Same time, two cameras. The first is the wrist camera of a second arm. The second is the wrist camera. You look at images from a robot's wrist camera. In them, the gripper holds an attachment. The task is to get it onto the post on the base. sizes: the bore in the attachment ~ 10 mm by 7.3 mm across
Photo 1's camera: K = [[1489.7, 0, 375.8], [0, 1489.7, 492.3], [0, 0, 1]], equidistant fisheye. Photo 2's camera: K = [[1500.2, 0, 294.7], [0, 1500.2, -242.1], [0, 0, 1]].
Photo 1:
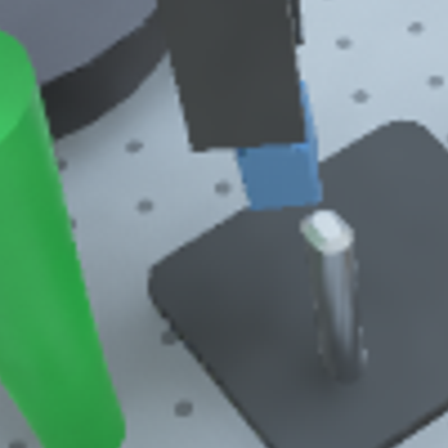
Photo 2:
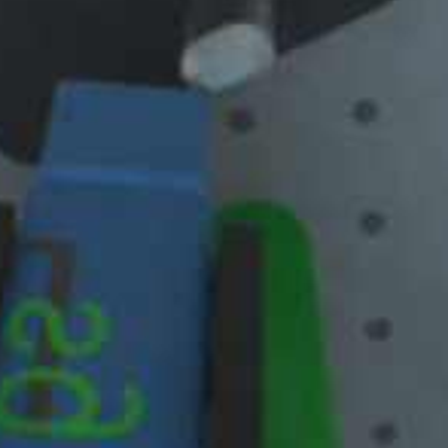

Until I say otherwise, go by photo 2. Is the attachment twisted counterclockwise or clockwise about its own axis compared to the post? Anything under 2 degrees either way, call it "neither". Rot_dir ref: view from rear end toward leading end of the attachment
clockwise
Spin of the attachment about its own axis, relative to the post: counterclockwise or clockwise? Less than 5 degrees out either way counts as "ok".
clockwise
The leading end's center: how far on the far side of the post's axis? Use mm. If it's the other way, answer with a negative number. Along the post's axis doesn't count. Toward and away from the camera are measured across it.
7
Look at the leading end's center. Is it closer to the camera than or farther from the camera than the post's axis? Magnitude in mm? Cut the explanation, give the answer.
farther, 7 mm
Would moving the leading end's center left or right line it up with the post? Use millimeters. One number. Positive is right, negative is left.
9
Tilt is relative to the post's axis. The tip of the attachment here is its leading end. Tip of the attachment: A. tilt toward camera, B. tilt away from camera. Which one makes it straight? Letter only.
B
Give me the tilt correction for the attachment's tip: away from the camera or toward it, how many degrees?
Away from the camera, 3°
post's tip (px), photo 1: [326, 225]
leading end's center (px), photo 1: [284, 172]
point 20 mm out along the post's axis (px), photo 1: [316, 148]
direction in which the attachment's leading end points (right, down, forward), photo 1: [0.09, 0.41, 0.91]
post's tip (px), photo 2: [227, 68]
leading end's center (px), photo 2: [128, 137]
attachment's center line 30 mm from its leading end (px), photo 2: [102, 345]
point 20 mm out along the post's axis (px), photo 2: [222, 172]
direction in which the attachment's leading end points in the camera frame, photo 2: [-0.04, -0.28, 0.96]
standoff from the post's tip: 4 mm
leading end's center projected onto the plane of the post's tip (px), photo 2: [131, 120]
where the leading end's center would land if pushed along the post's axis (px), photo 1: [286, 185]
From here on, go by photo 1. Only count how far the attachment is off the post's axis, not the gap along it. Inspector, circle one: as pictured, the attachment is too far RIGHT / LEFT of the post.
Left
